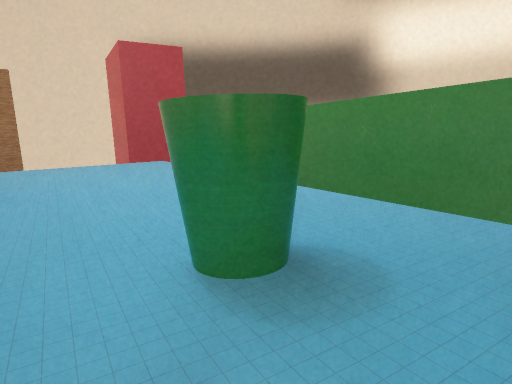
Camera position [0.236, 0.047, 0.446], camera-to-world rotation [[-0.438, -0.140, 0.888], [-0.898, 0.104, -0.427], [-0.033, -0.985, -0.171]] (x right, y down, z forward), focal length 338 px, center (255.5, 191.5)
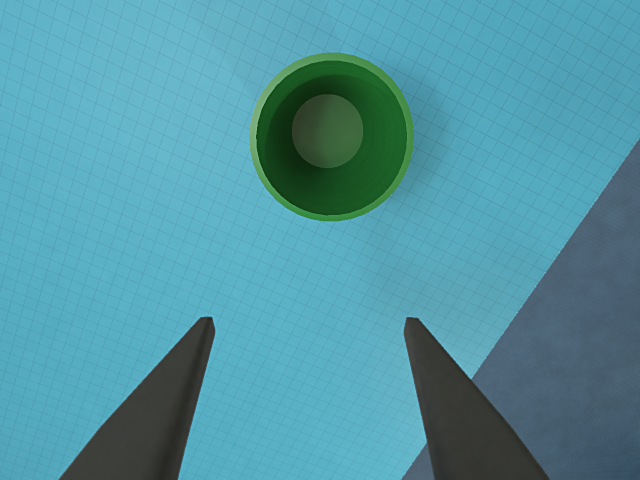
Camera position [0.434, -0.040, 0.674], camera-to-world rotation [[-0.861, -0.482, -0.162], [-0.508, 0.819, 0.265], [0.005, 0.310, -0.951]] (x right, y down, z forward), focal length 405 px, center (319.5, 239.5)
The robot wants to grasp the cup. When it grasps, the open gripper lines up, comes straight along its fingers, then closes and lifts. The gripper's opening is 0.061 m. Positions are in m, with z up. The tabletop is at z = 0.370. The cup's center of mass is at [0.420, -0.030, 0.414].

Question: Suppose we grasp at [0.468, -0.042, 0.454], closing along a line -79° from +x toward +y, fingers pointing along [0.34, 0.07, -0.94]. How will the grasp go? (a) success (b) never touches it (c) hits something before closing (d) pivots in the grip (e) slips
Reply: c
